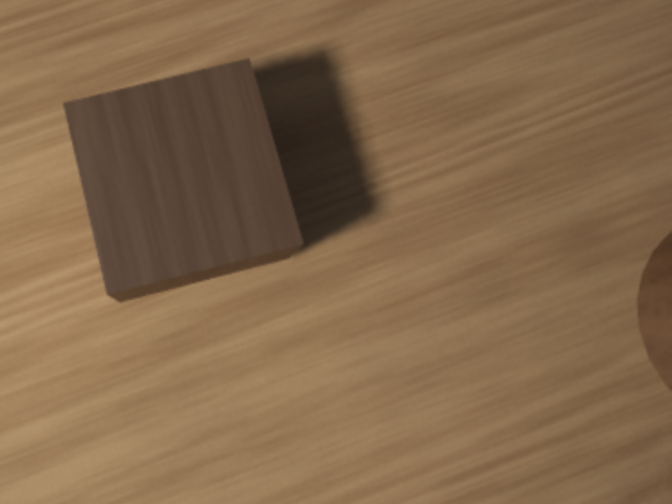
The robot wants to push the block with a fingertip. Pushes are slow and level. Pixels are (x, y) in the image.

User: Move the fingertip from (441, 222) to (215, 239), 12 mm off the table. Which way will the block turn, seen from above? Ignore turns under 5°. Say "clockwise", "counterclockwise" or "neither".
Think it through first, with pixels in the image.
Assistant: In the image, it goes mostly left.
The center of mass is at (182, 184).
The push's line passes below the center of mass.
Pushing left, below the center of mass, turns it clockwise.
Answer: clockwise
